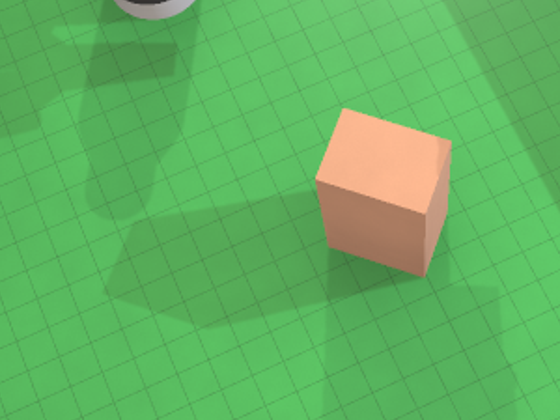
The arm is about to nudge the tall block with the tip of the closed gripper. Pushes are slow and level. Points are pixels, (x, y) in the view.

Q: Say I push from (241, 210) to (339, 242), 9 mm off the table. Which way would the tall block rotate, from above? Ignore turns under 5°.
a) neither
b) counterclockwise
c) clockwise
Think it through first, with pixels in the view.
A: In the view, it goes mostly right.
The center of mass is at (386, 197). Projected to the push's height, it's at (387, 223).
The push's line passes below the center of mass.
Pushing right, below the center of mass, turns it counterclockwise.
Answer: b
